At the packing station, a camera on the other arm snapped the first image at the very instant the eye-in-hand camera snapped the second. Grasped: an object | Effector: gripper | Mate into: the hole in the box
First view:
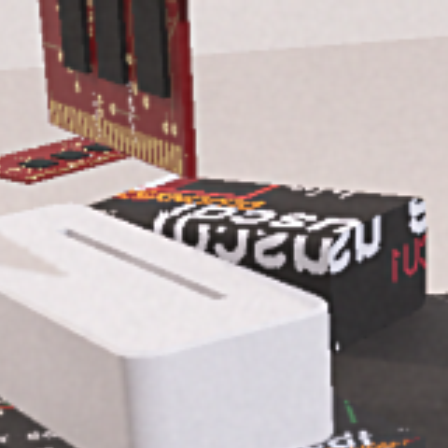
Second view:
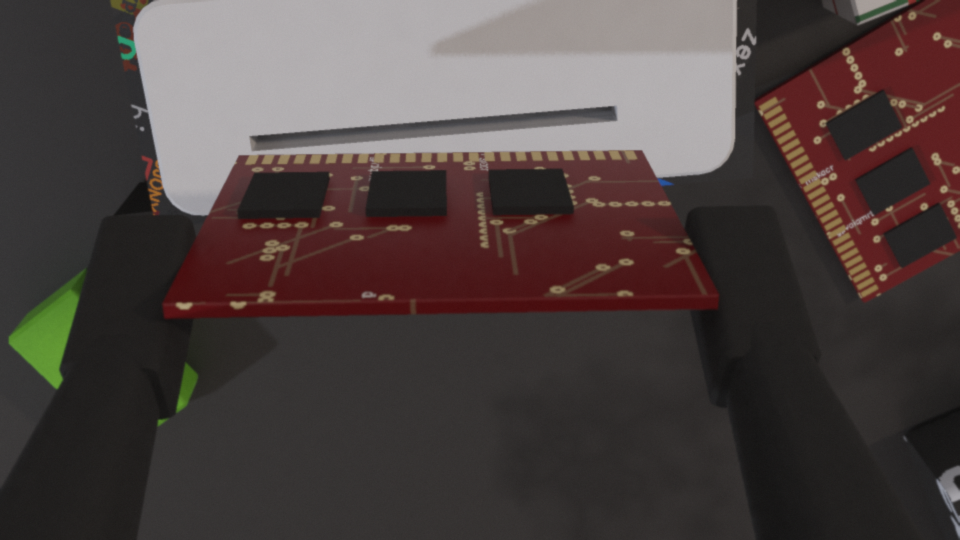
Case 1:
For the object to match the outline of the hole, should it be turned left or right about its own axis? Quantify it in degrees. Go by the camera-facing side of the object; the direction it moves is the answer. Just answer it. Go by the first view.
4 degrees right

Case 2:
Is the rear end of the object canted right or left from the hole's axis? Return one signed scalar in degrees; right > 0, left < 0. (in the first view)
+1

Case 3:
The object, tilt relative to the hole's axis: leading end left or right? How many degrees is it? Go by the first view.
1 degree left

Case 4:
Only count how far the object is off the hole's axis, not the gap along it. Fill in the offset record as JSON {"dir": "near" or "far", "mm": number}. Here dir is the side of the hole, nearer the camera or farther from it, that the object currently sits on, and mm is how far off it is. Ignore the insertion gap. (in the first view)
{"dir": "far", "mm": 0.8}

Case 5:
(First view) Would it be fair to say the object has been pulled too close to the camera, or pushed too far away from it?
pushed

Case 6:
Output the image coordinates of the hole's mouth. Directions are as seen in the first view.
(134, 261)

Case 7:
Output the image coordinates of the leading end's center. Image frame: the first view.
(117, 149)

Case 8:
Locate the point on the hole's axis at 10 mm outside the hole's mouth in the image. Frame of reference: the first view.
(128, 193)

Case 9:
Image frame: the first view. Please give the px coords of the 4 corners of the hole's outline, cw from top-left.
(54, 230), (66, 228), (229, 296), (215, 300)

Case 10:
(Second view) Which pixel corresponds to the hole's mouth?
(433, 128)

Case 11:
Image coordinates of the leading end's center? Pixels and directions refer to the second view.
(441, 157)

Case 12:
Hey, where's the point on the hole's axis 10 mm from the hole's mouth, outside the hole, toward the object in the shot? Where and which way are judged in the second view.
(433, 148)

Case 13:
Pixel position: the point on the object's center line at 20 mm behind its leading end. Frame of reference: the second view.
(442, 214)

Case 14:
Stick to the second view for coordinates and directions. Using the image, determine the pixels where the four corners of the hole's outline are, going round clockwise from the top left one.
(249, 136), (617, 105), (617, 121), (251, 151)

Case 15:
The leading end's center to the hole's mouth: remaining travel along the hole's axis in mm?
16.2 mm

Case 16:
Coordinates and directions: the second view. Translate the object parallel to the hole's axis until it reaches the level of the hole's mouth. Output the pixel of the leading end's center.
(441, 124)

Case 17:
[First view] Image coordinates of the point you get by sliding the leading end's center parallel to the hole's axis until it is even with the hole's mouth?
(128, 260)

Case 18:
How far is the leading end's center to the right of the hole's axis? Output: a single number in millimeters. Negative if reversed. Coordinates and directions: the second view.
+1.1

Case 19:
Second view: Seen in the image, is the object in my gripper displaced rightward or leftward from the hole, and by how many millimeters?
Rightward, 1.1 mm
